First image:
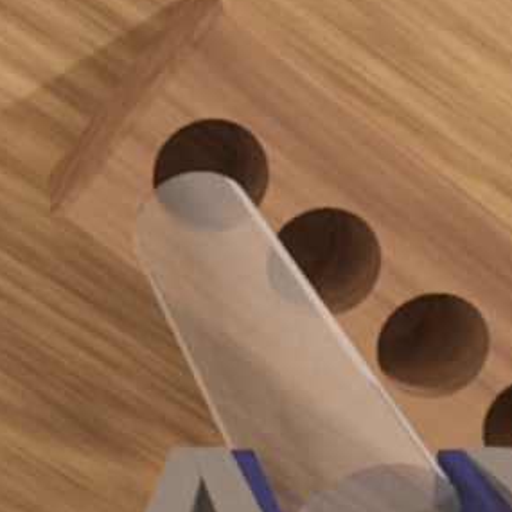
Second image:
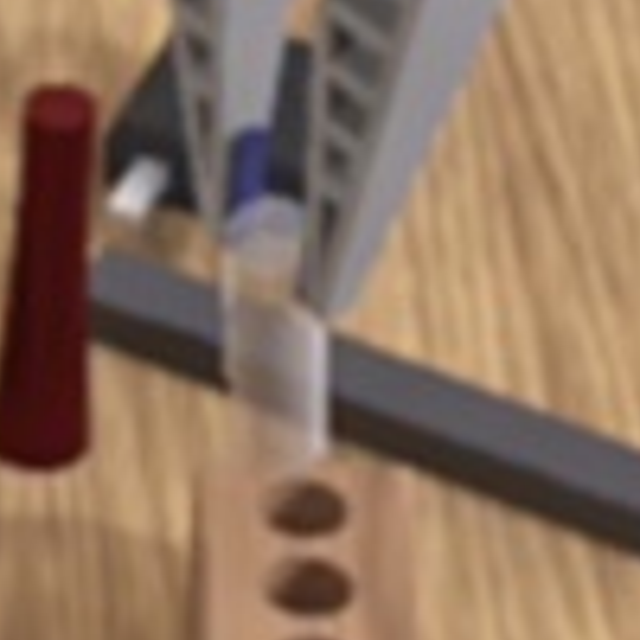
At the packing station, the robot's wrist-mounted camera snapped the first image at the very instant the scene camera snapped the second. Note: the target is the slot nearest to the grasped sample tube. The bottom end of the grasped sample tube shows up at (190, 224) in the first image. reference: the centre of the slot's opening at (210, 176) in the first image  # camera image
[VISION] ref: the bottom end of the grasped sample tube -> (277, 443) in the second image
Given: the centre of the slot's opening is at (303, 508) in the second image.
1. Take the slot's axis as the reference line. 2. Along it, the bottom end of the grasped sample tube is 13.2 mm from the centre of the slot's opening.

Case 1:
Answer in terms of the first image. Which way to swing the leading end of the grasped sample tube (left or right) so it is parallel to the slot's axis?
Right
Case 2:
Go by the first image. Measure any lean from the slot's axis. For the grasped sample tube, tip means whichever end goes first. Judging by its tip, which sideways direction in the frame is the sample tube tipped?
Left
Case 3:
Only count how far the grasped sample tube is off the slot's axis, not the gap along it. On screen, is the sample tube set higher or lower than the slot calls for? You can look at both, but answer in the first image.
lower
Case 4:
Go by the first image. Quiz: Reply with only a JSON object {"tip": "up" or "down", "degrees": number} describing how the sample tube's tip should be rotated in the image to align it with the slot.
{"tip": "down", "degrees": 15}
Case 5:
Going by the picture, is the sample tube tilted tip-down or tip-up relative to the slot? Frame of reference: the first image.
tip-up
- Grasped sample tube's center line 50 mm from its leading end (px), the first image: (339, 479)
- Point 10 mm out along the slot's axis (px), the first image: (222, 190)
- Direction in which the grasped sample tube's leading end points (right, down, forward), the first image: [-0.14, -0.50, 0.85]
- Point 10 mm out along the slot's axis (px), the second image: (309, 464)
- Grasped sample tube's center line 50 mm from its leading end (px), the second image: (272, 266)
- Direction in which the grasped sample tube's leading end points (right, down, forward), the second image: [0.08, 0.51, 0.86]
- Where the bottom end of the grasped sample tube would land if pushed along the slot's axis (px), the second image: (270, 502)
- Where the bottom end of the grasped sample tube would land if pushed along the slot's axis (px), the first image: (178, 204)
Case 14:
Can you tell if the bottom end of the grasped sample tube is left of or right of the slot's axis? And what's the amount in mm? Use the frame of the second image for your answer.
Left, 5.8 mm
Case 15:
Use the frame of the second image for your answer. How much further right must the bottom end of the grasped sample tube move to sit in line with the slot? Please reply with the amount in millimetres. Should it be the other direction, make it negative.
5.8
